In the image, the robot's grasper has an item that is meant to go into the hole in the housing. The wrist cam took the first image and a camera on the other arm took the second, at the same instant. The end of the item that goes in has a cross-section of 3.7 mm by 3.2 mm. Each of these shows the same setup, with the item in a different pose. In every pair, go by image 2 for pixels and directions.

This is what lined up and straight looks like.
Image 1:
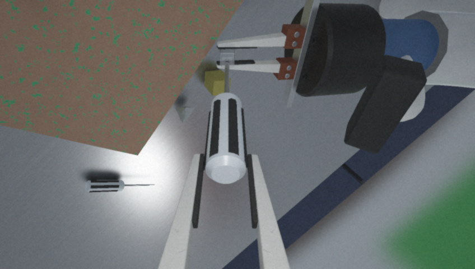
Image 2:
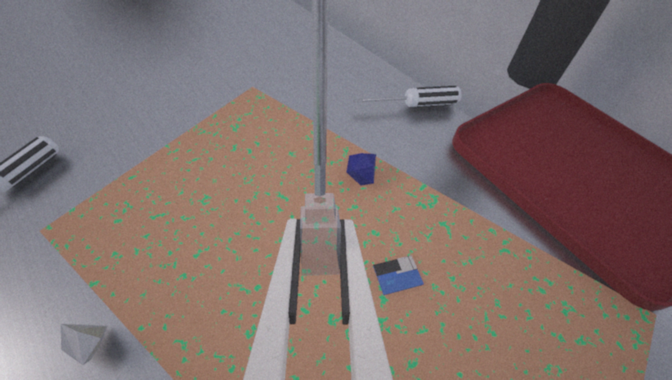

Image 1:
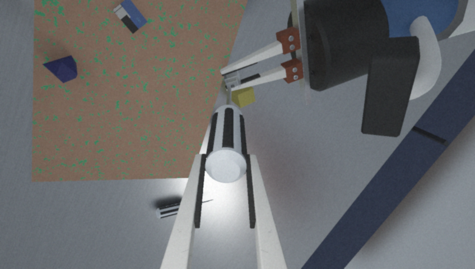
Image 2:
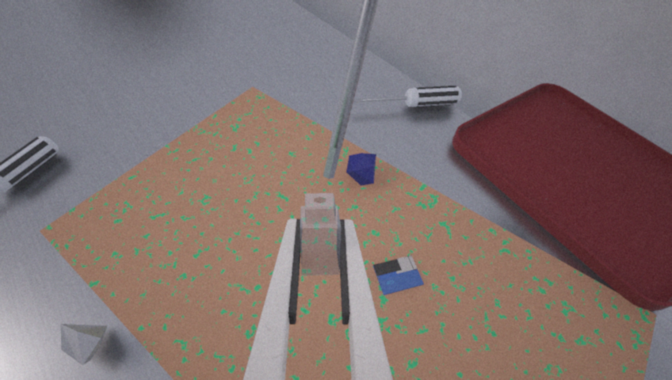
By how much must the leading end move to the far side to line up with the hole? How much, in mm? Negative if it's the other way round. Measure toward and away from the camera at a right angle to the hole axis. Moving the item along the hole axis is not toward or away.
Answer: -2

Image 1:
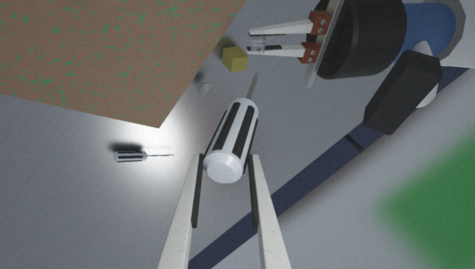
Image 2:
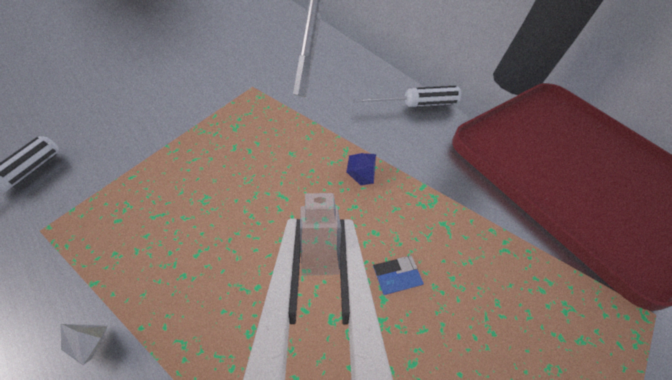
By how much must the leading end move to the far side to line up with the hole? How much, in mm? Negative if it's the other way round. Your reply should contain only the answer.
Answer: -3

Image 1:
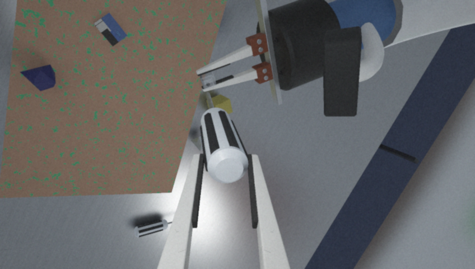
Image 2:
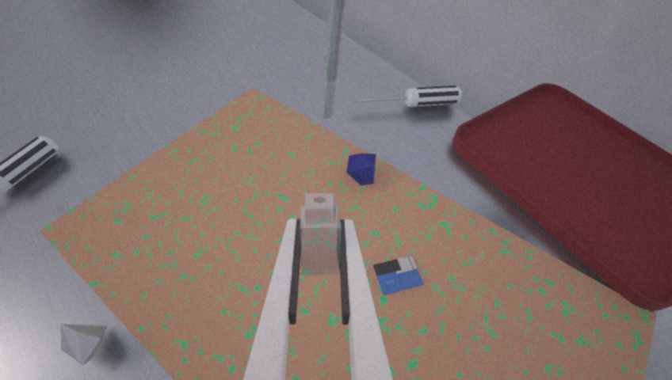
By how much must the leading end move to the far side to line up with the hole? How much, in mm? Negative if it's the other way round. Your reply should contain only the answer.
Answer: 0

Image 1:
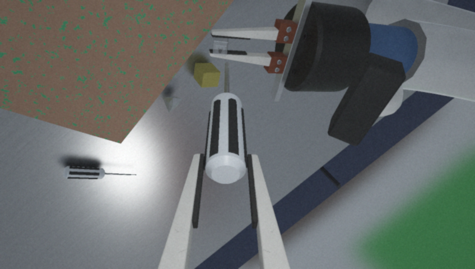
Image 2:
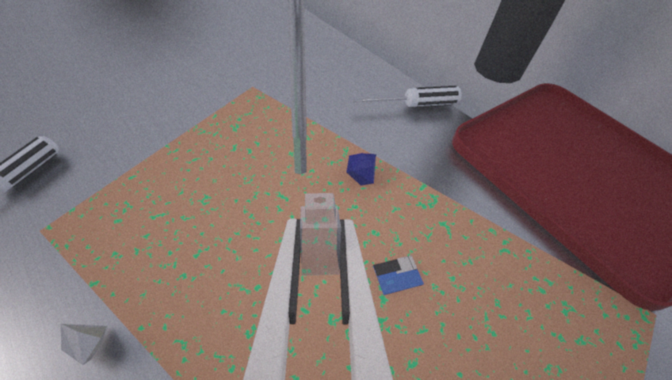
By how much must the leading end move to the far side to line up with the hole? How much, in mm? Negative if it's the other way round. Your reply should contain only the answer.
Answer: +6

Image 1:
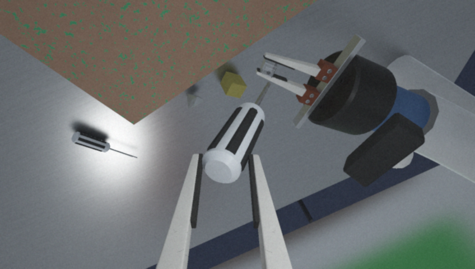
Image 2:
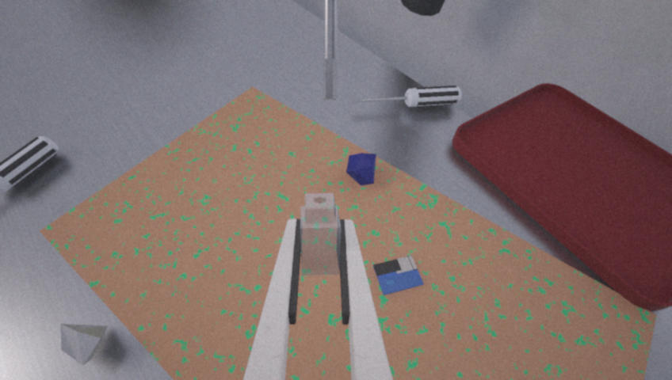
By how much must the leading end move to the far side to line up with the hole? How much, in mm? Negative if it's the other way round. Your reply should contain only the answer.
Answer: -1
